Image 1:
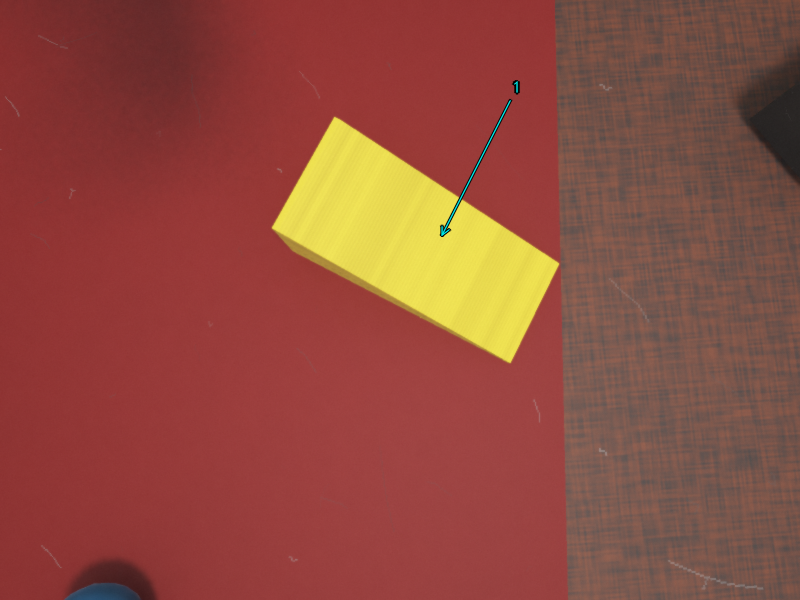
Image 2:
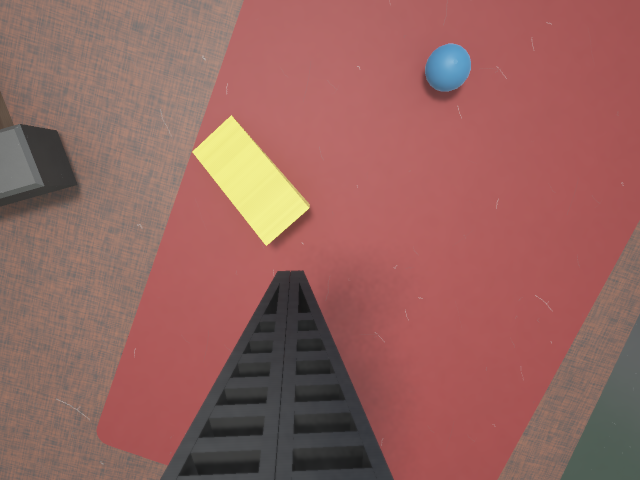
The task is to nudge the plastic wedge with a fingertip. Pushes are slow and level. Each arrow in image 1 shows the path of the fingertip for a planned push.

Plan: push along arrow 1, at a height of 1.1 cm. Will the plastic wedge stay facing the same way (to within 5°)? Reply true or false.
false
